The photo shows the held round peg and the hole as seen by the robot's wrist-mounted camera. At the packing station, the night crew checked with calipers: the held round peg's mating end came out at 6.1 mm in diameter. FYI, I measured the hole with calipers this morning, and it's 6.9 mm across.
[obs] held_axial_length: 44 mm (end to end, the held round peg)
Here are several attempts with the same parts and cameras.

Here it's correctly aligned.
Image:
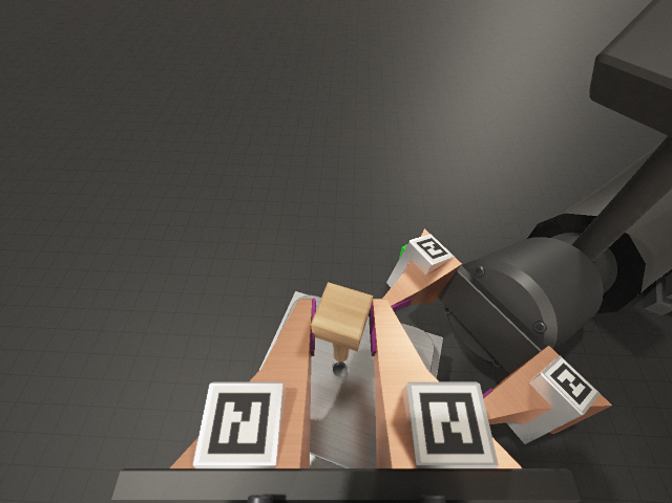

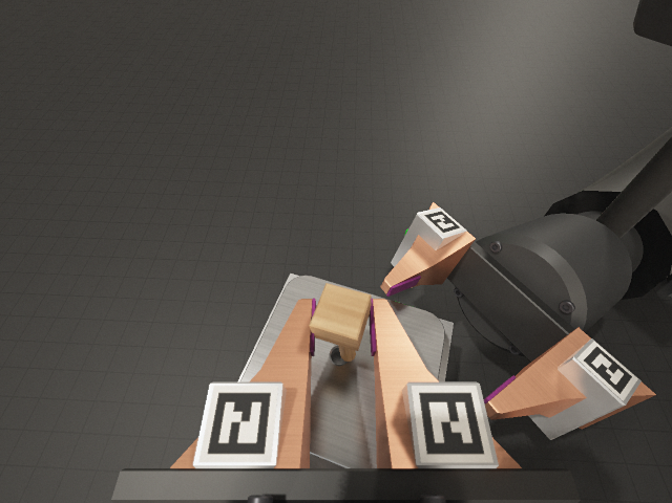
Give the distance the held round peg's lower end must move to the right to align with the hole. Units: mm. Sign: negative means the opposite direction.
-3.5
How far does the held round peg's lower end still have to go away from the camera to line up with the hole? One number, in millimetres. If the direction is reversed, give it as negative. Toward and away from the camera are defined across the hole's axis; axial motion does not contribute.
-0.5
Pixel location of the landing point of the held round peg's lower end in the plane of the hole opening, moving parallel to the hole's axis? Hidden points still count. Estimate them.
(348, 354)

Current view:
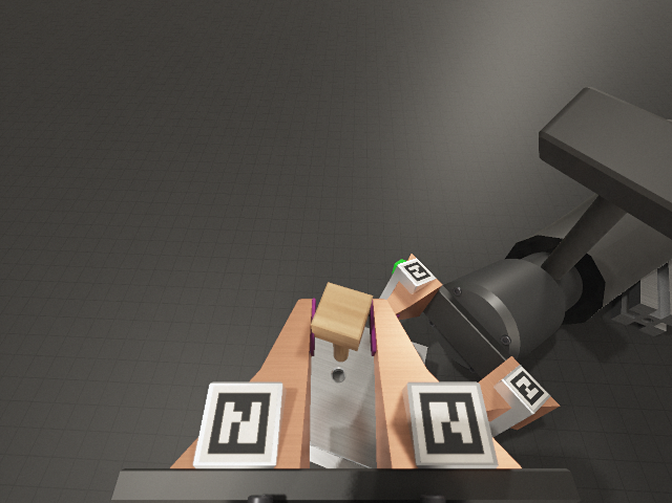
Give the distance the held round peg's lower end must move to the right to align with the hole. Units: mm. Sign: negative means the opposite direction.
-0.6
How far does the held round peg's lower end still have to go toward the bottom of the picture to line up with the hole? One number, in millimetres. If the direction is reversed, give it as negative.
-4.3
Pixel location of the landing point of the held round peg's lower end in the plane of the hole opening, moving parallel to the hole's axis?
(339, 383)

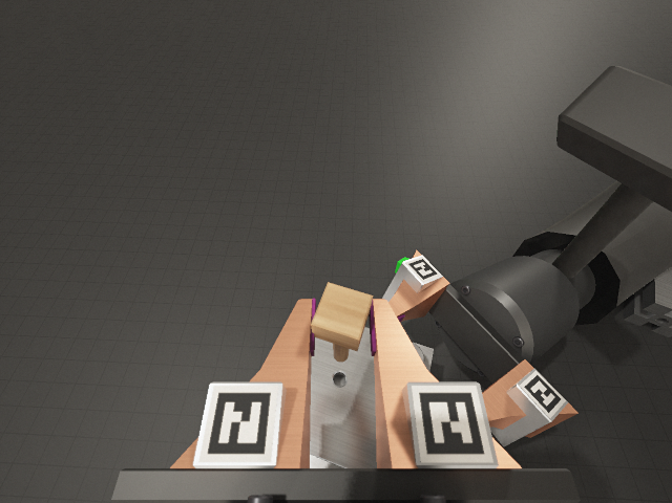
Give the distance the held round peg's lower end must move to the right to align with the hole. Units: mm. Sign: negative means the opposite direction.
0.0
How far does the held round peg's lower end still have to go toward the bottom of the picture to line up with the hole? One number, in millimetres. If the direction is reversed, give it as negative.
-0.1
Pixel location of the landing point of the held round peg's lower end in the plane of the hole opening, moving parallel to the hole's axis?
(339, 379)

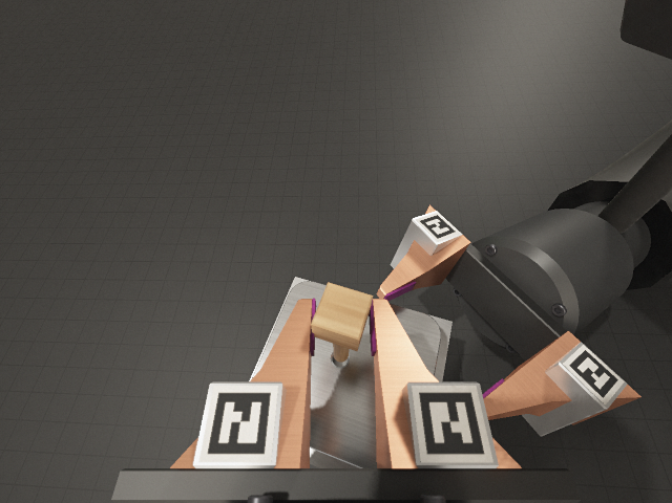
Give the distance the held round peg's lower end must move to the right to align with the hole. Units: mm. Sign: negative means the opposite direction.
-0.9
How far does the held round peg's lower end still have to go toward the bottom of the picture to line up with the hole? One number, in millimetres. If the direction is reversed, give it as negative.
-0.9
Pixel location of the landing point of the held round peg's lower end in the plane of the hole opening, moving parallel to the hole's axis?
(342, 360)

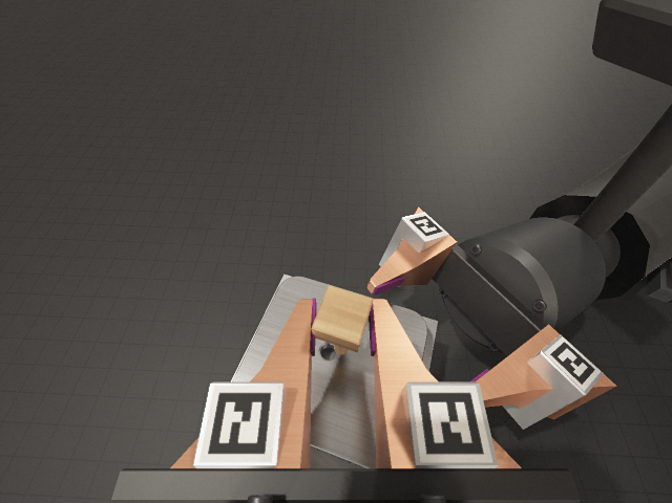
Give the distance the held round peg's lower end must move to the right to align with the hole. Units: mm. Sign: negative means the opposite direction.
-5.5
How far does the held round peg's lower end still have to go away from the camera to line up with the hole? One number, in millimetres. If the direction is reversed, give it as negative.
1.0
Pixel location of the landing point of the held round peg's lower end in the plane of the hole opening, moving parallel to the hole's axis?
(341, 353)
